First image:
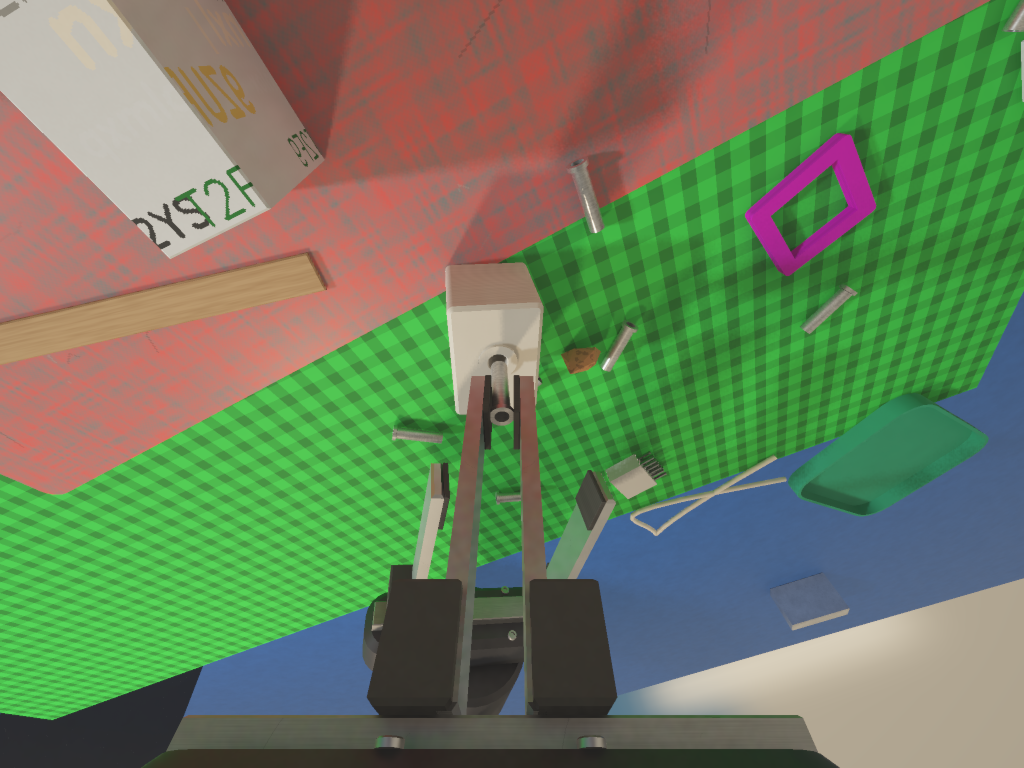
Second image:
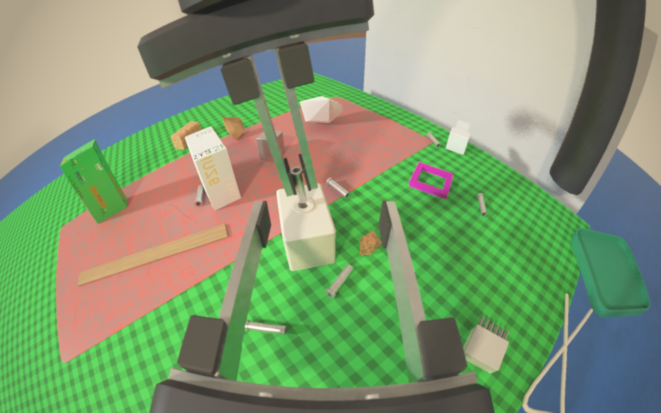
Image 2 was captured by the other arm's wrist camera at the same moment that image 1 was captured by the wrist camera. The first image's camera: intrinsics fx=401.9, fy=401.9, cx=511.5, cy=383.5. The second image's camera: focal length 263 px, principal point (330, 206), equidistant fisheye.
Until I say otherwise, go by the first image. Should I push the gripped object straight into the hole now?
Not yet. Tilt the gripped object's back end 5 deg right, pivoting on its leading end. Shift the gripped object 1 mm away from the camera. Then push it straight in.

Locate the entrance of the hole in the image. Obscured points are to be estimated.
(498, 362)

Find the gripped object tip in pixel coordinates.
(499, 367)

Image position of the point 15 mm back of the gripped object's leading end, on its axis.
(500, 390)

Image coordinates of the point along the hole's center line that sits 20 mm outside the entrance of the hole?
(503, 392)

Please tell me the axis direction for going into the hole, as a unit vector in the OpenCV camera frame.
[-0.14, -0.62, 0.77]

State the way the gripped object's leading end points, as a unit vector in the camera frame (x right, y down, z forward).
[-0.06, -0.63, 0.77]

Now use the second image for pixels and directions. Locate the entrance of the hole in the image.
(303, 204)

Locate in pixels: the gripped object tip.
(302, 199)

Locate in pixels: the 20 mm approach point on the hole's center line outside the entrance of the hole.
(301, 185)

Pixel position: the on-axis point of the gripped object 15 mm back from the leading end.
(299, 185)

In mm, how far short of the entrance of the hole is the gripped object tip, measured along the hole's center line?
4 mm

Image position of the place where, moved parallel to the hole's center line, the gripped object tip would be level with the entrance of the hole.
(303, 203)

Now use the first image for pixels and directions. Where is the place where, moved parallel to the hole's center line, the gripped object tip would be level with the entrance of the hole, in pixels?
(497, 361)
